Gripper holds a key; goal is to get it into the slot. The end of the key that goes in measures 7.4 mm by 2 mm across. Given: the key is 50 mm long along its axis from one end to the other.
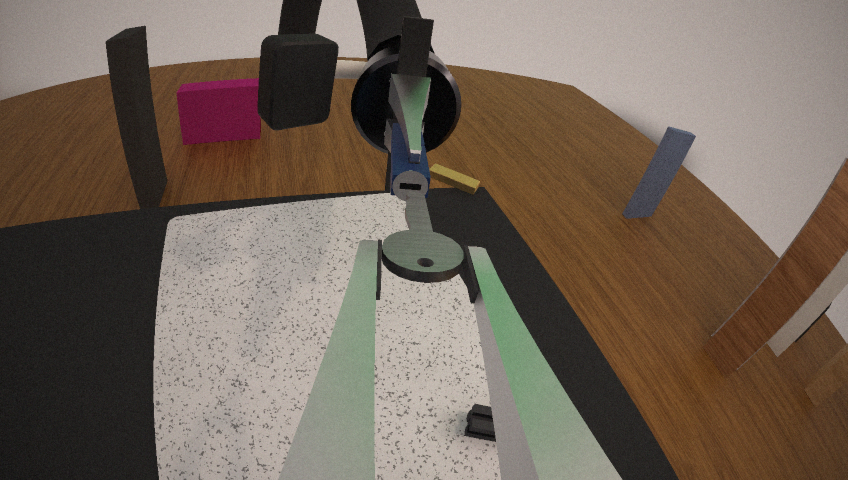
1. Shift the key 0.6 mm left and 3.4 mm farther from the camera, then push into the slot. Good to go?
No. Tilt the key's back end 8° farther from the camera, pivoting on its tip. Then make that move, and push it straight in.
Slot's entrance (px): [410, 186]
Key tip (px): [412, 193]
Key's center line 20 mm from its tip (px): [416, 219]
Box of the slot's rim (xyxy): [399, 182, 421, 190]
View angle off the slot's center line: 29°
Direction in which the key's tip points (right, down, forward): [-0.09, -0.49, 0.87]
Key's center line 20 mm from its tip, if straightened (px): [415, 227]
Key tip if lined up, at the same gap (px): [411, 202]
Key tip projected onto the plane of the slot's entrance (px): [411, 178]
